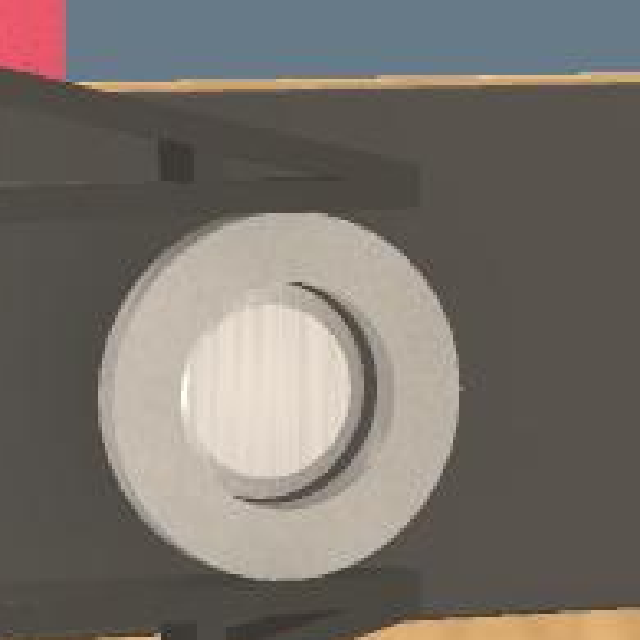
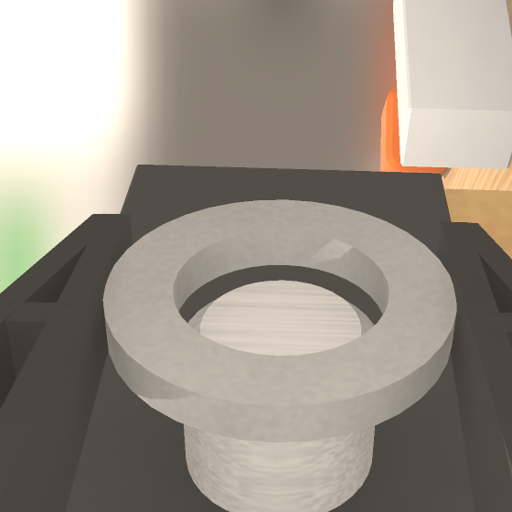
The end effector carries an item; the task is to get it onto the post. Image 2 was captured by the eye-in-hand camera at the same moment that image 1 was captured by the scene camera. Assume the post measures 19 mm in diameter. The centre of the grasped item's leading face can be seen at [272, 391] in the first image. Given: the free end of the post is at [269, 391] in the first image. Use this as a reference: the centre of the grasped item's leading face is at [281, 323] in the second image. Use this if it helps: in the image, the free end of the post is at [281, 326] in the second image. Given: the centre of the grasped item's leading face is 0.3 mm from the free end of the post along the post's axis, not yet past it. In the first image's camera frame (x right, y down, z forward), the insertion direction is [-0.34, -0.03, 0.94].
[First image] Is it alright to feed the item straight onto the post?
Yes. It's lined up and straight, so push it straight on.
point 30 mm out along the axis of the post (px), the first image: [394, 425]
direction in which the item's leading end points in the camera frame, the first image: [-0.34, -0.03, 0.94]
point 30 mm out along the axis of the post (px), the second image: [284, 12]
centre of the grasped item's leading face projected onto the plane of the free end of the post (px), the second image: [281, 325]
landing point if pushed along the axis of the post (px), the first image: [271, 391]
